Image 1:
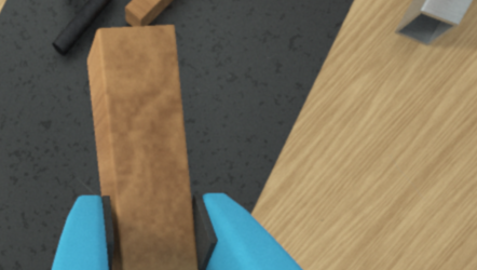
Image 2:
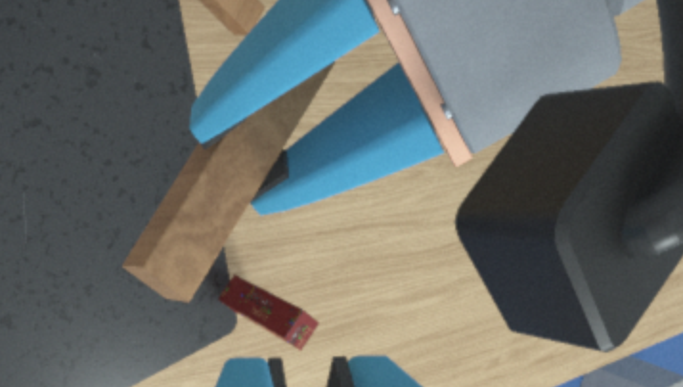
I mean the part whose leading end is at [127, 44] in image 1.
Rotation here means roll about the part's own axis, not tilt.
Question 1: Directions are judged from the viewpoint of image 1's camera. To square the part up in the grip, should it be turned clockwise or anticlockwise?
Anticlockwise

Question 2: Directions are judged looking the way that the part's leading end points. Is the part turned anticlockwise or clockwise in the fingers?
Clockwise

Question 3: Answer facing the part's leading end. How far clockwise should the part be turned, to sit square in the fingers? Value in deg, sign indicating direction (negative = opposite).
7

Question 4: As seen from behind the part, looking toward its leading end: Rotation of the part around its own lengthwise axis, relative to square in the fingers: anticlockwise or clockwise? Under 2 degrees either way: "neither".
Clockwise
